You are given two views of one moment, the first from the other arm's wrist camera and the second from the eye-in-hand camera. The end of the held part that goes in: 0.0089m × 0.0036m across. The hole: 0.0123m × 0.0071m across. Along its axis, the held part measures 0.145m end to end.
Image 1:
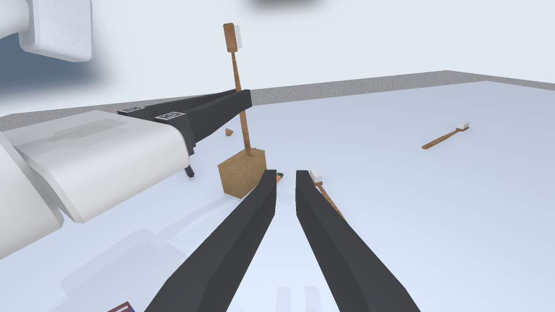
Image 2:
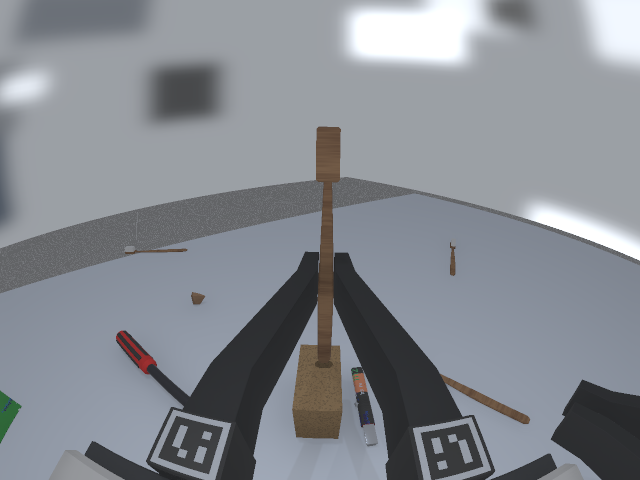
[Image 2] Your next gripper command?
It's lined up and straight, so slide it straight in.

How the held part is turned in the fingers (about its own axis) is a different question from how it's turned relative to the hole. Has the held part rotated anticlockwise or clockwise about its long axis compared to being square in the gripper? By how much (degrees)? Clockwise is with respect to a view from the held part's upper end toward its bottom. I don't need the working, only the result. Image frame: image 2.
0 degrees
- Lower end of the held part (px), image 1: (248, 153)
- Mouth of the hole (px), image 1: (248, 154)
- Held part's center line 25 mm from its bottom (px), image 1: (245, 135)
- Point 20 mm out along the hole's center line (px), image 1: (246, 140)
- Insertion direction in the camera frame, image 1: [0.07, 0.88, 0.47]
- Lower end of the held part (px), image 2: (323, 361)
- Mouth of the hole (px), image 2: (323, 364)
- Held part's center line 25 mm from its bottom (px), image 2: (324, 336)
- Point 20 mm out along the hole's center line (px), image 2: (324, 344)
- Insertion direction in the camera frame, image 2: [-0.01, 0.93, 0.37]
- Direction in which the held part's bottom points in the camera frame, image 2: [-0.01, 0.93, 0.37]
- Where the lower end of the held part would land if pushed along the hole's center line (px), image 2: (323, 364)
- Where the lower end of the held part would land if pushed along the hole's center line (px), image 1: (248, 154)
